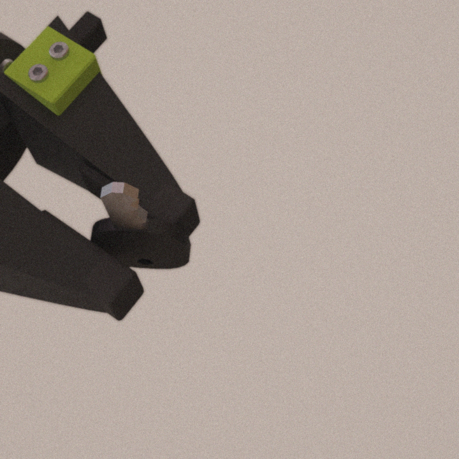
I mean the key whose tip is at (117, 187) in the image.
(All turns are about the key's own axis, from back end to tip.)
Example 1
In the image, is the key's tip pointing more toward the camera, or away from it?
Toward
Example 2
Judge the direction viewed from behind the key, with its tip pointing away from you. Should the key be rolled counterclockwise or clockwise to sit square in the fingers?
Counterclockwise
